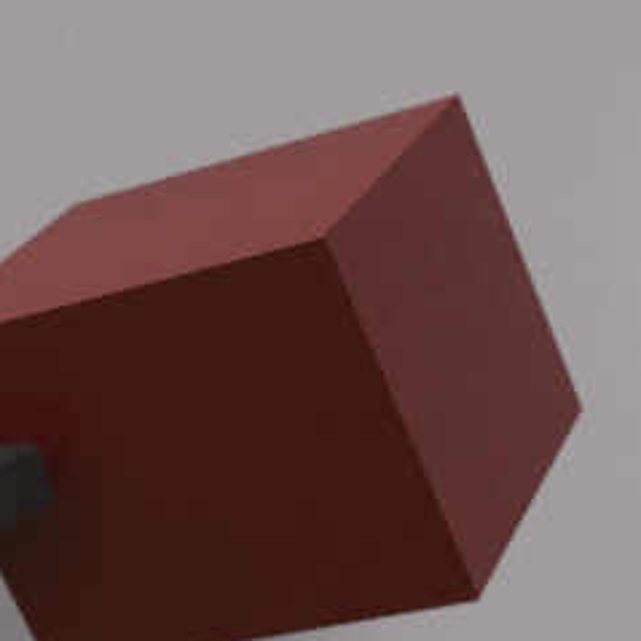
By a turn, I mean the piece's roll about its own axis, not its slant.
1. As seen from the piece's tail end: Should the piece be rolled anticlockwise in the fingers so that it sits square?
Yes

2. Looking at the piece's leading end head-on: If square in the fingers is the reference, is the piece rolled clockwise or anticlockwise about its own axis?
Anticlockwise

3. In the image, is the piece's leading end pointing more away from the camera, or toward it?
Toward
